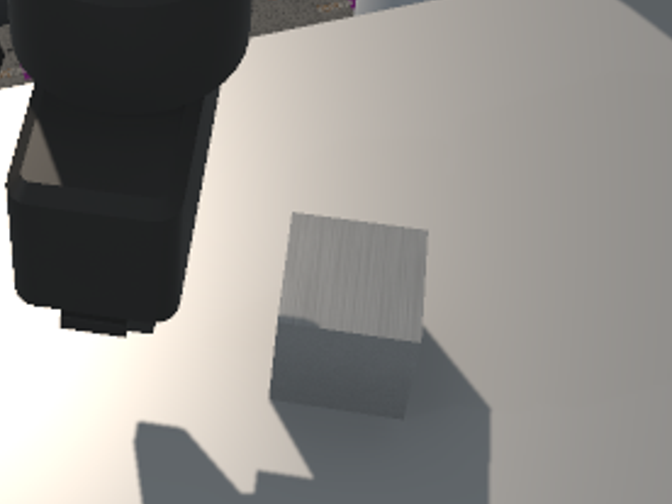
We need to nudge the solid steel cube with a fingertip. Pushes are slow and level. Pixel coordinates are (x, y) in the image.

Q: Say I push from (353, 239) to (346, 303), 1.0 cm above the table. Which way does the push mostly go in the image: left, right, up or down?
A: down

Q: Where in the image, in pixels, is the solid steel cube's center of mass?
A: (347, 315)

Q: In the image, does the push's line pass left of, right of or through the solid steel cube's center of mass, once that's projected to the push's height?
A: Through it

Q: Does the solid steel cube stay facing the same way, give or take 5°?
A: Yes
